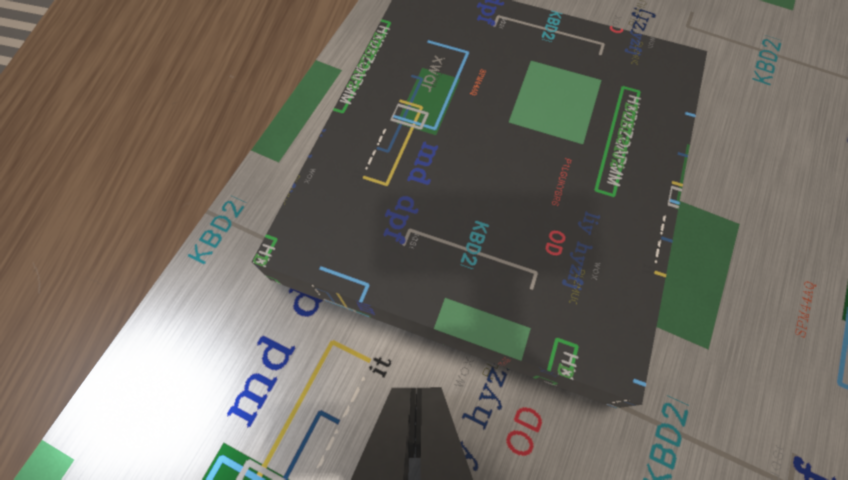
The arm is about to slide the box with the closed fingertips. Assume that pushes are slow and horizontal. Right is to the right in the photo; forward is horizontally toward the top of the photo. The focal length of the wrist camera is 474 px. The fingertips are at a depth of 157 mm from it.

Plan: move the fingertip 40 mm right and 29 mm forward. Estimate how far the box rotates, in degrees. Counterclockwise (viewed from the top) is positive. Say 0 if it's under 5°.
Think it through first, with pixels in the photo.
The push goes from [416, 393] to [531, 307].
In the photo, it goes mostly right.
The center of mass is at [497, 161]. Projected to the push's height, it's at [498, 157].
The push's line passes below the center of mass.
Pushing right, below the center of mass, turns it counterclockwise.
Answer: 13
